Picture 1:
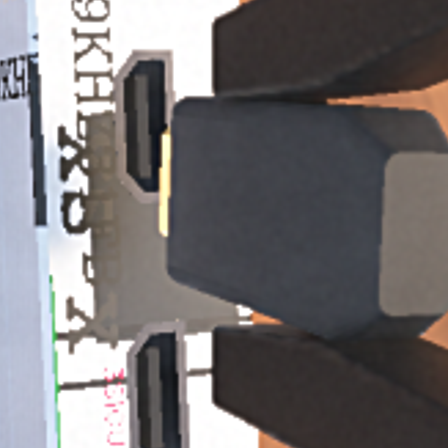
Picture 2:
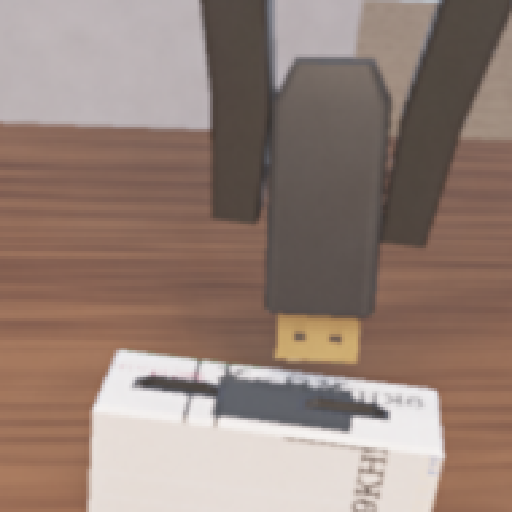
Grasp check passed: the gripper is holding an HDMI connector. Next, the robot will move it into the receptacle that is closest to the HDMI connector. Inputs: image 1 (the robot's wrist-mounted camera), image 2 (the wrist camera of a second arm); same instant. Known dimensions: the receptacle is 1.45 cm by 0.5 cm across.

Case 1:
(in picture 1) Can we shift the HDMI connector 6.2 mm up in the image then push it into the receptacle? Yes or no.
No. Swing the HDMI connector's back end 5.1° up in the image and 2.4° away from the camera, pivoting on its tip. Turn it 2.8° counterclockwise, as seen from its back end. Then make that move, and push it straight in.
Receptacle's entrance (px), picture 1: [145, 126]
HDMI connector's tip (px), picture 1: [180, 181]
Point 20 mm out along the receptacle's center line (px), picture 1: [226, 117]
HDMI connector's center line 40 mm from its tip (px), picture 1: [367, 222]
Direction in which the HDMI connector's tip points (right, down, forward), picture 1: [-0.42, -0.09, 0.90]
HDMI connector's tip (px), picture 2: [317, 356]
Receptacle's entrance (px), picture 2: [344, 407]
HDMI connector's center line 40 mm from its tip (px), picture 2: [331, 117]
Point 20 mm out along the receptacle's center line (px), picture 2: [362, 301]
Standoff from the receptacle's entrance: 8.9 mm
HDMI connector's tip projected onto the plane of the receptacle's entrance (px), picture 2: [310, 402]
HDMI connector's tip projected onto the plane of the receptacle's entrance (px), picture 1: [146, 182]
